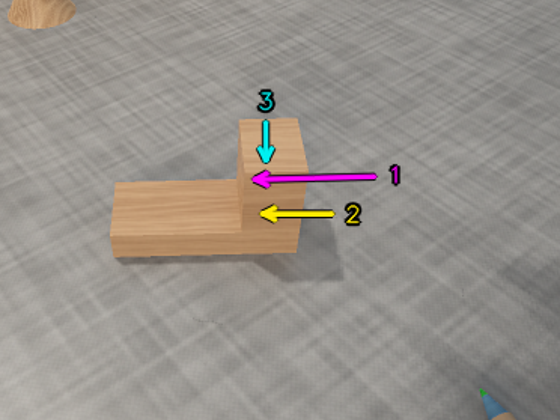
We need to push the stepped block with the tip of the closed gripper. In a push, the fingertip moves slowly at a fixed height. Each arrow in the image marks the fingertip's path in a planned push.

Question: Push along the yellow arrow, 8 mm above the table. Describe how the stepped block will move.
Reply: It slides along with almost no turn.

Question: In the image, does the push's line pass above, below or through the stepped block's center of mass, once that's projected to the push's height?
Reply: Through it

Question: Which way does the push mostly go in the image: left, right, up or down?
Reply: left
